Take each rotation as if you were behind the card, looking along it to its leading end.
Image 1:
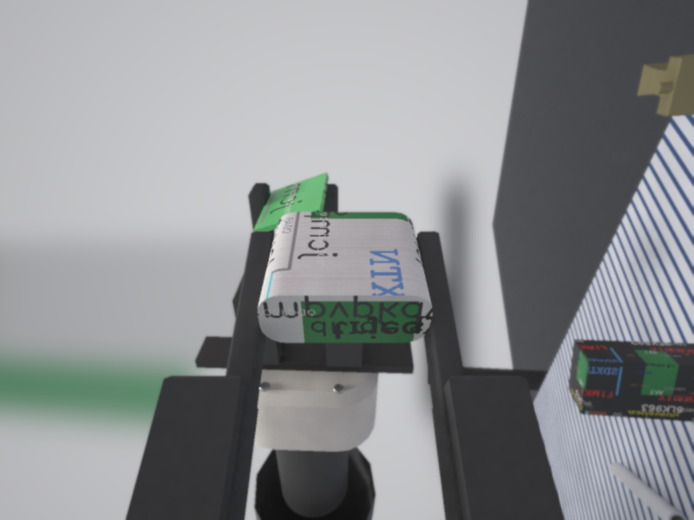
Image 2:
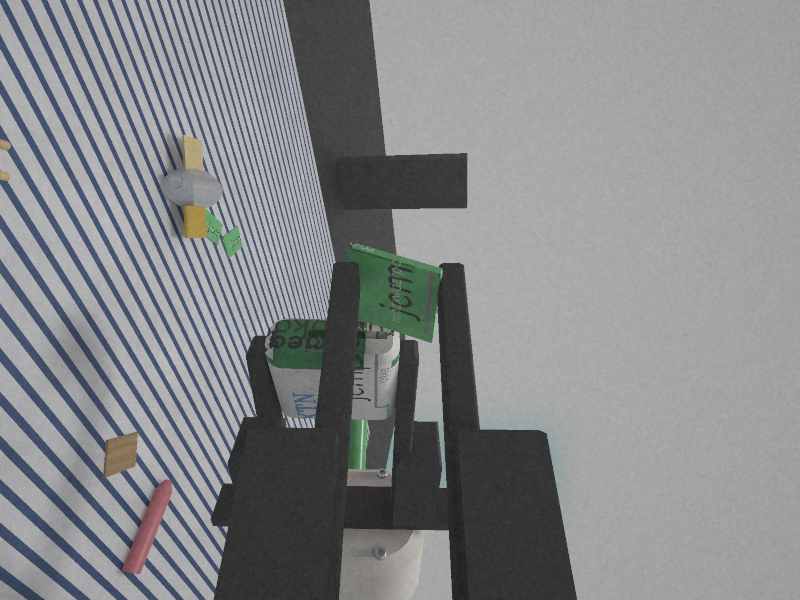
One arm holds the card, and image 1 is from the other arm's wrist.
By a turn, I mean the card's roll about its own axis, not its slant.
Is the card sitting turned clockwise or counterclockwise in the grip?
Clockwise

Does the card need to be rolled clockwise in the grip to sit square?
No
